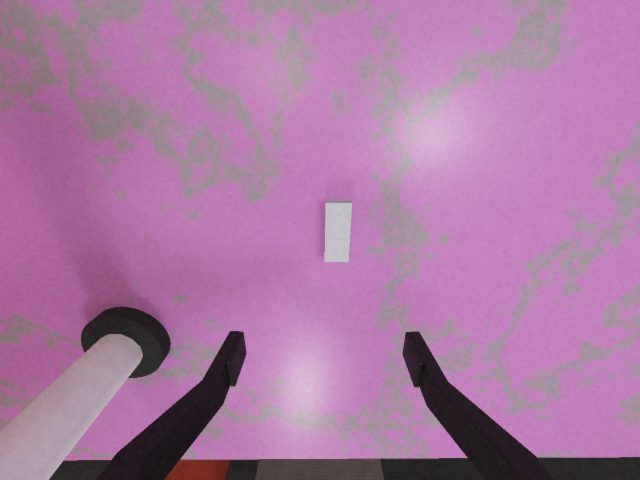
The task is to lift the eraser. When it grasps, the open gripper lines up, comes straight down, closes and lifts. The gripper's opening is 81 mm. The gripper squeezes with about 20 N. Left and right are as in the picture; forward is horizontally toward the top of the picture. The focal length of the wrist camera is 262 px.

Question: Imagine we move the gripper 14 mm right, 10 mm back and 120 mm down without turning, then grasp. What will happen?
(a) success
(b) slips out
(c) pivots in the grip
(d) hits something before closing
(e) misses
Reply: e
